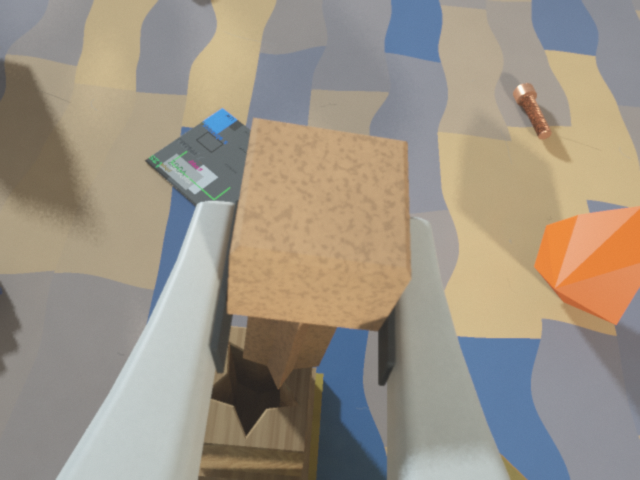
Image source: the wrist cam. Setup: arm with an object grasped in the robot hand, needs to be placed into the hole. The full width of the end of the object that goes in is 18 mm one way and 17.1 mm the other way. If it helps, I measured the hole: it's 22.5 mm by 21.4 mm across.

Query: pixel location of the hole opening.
[253, 384]
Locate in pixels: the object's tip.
[281, 352]
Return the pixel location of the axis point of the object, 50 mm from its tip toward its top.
[311, 247]
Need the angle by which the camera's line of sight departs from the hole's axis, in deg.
17.1°
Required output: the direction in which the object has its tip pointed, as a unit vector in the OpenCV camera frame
[-0.15, 0.52, 0.84]
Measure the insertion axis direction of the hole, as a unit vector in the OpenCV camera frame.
[-0.06, 0.53, 0.85]
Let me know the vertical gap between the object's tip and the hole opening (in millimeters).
3.3 mm
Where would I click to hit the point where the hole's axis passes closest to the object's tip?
[252, 380]
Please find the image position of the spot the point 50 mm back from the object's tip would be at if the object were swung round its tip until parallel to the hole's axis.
[283, 245]
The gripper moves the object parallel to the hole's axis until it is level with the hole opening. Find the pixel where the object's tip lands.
[281, 356]
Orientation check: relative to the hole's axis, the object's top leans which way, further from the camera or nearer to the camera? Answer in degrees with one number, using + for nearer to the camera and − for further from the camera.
0.7
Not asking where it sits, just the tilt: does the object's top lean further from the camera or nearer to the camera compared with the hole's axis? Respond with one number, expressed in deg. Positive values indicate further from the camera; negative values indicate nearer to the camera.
-0.7
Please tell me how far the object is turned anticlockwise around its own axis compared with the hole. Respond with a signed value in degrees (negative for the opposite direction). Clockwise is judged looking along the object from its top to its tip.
0.5
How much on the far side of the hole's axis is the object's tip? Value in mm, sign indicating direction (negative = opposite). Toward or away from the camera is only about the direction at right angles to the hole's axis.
6.4
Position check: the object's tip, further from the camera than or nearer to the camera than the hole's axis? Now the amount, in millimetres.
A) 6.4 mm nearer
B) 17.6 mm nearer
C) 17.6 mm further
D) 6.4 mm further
D
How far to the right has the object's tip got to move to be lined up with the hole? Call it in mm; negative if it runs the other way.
-7.1
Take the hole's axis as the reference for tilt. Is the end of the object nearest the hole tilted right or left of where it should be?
left
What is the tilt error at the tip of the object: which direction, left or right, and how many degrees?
Left, 5.2°
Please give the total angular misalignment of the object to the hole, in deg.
5.2°
